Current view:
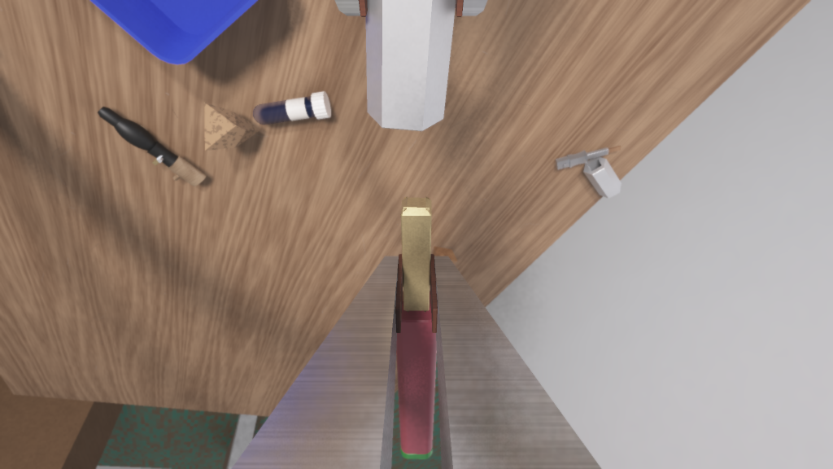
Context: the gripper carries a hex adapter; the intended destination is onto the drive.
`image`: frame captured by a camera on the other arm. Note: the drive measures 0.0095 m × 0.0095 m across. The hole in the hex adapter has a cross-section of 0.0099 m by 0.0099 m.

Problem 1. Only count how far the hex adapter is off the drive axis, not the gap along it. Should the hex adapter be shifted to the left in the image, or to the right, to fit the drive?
It should be shifted to the right.

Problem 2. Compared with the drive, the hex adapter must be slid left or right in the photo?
Right

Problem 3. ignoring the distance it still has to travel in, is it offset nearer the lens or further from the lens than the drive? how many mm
further from the lens, 4.5 mm

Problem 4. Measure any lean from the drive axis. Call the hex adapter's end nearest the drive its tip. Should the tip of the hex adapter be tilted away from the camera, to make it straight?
No

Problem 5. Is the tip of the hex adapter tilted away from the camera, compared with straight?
Yes

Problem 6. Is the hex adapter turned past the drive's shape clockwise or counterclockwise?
clockwise

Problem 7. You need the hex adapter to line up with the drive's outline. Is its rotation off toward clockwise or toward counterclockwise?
It's off toward clockwise.

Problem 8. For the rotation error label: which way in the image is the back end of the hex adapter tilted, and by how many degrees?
Right, 3°

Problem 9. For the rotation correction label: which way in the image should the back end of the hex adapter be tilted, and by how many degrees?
Left, 3°
